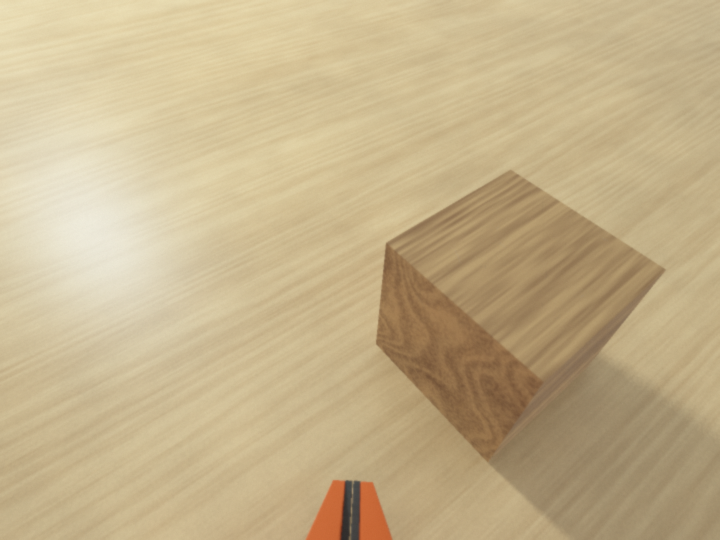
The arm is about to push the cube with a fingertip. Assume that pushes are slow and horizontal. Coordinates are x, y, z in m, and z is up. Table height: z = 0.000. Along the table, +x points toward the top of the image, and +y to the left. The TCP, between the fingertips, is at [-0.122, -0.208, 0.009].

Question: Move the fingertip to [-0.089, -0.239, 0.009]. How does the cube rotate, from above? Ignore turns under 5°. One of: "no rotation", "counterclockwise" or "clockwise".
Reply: no rotation

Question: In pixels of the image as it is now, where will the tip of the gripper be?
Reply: [459, 375]
